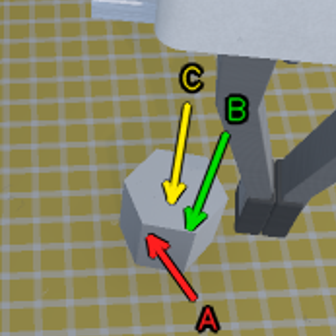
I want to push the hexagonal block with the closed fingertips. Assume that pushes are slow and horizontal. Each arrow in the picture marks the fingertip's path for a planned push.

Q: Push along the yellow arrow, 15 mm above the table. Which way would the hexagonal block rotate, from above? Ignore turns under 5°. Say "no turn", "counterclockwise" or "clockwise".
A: no turn
